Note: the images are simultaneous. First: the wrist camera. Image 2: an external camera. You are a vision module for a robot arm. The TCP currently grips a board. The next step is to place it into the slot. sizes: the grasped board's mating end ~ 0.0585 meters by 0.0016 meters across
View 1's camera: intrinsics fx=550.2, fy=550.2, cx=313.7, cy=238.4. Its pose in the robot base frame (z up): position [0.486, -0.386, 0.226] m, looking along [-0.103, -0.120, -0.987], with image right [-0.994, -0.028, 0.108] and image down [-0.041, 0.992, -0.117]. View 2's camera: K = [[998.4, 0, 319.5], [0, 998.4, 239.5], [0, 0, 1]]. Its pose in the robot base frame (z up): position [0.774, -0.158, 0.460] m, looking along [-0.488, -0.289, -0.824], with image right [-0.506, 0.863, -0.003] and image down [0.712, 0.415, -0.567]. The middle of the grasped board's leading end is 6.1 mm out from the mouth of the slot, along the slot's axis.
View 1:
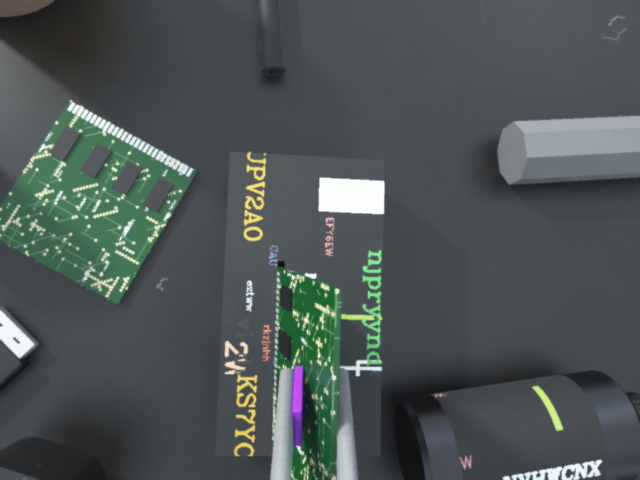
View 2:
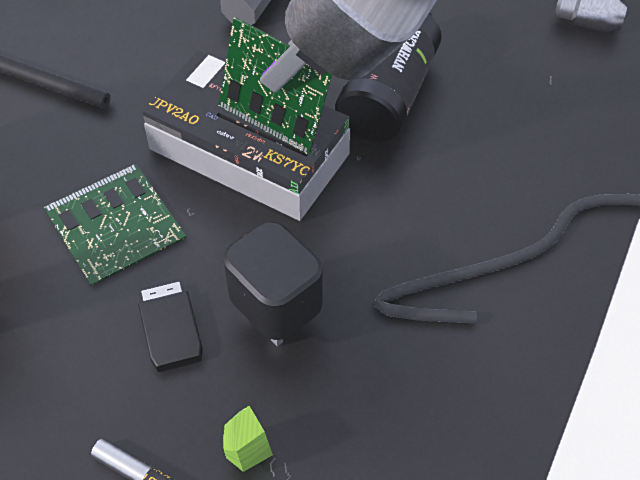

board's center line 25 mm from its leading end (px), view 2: (271, 96)
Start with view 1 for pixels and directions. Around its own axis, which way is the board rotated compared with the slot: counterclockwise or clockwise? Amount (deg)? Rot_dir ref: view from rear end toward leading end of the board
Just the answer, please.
1 deg counterclockwise
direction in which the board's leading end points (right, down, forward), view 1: [-0.27, -0.03, 0.96]
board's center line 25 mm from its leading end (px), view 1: (295, 375)
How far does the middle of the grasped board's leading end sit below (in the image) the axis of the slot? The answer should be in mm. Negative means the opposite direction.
2.0
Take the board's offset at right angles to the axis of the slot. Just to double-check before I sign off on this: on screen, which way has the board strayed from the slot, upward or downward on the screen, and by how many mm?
Downward, 2.0 mm
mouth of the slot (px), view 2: (261, 134)
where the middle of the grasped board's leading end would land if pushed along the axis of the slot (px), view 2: (264, 136)
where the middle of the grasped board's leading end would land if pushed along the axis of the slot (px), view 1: (276, 353)
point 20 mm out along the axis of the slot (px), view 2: (260, 110)
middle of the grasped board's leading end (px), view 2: (263, 129)
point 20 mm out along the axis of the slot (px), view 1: (281, 352)
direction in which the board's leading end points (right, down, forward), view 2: [-0.20, 0.62, 0.76]
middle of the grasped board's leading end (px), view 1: (276, 355)
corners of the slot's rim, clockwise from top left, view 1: (277, 260), (285, 261), (279, 438), (271, 438)
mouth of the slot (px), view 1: (278, 347)
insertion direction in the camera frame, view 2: [0.00, 0.57, 0.82]
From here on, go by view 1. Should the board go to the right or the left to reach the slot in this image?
The right
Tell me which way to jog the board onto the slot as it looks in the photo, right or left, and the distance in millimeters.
Right, 0.7 millimeters
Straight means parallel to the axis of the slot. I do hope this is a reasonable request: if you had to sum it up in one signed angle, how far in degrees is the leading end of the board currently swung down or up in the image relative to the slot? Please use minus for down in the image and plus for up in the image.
+8°
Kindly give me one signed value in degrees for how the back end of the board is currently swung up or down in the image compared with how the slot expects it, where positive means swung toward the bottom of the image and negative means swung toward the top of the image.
+8°
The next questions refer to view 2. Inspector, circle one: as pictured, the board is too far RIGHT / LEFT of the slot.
Right
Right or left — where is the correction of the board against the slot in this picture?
Left
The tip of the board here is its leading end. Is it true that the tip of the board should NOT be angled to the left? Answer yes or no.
yes
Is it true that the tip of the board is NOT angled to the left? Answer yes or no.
no
